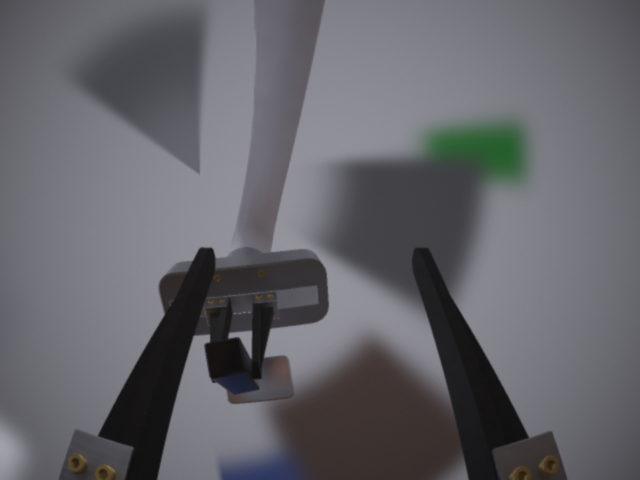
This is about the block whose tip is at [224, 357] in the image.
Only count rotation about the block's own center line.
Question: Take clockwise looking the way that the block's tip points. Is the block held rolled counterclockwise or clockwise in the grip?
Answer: Clockwise
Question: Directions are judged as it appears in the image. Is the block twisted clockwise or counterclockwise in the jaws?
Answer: Counterclockwise
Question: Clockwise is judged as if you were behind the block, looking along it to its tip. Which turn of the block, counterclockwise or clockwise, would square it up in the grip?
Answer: Counterclockwise
